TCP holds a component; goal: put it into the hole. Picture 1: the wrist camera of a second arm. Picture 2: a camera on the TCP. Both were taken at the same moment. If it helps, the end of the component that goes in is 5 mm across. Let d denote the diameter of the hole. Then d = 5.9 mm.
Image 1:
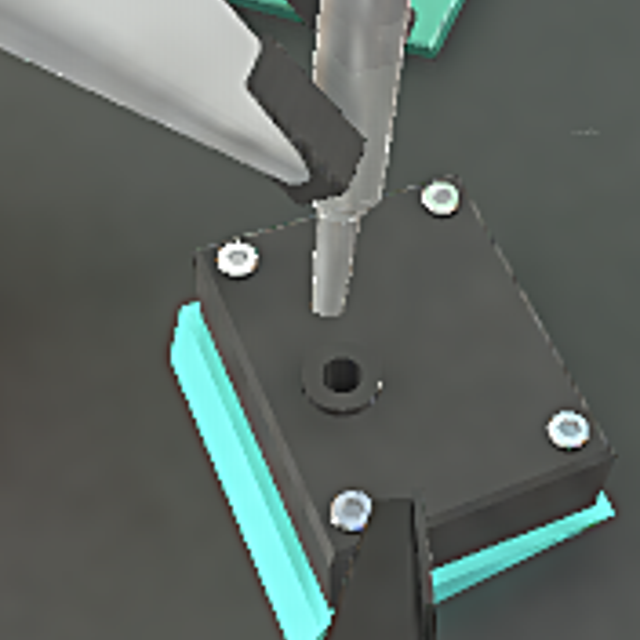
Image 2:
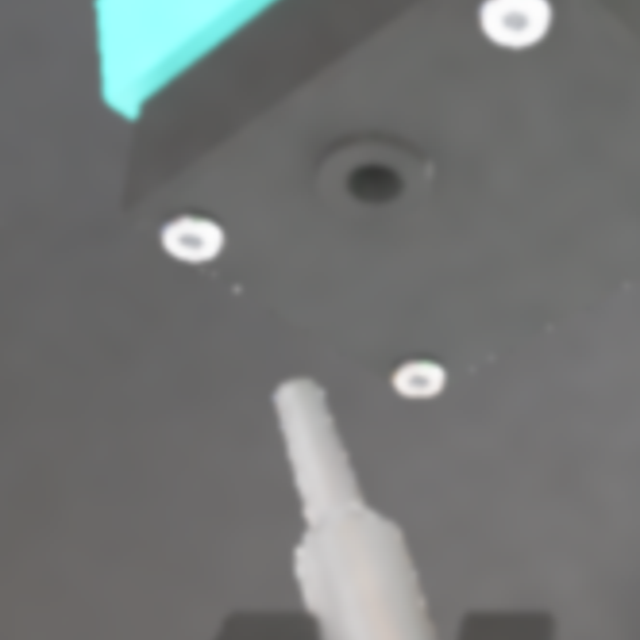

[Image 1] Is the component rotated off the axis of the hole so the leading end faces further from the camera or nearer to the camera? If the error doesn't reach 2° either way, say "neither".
nearer
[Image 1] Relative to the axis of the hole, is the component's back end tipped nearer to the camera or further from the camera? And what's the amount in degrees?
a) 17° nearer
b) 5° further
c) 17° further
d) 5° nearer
c
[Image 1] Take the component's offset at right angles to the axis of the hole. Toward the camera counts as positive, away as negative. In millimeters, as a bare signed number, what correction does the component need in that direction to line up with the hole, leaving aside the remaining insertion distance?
-5.7
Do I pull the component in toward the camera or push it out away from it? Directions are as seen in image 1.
Push it out away from the camera, 5.7 mm.
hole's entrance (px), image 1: (341, 375)
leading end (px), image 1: (327, 306)
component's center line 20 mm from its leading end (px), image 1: (344, 170)
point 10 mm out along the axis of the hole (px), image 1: (342, 338)
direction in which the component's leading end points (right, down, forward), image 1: [-0.19, 0.71, 0.67]
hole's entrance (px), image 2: (374, 184)
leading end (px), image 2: (297, 393)
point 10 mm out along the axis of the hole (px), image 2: (370, 259)
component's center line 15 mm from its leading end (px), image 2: (340, 525)
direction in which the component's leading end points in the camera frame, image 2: [-0.34, -0.76, 0.55]
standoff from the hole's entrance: 26.1 mm
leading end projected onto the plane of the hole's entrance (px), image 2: (313, 184)
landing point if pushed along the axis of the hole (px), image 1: (326, 409)
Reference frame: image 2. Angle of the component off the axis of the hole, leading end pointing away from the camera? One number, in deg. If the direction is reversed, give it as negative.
3
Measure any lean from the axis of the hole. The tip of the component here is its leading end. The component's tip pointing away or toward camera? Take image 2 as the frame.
away
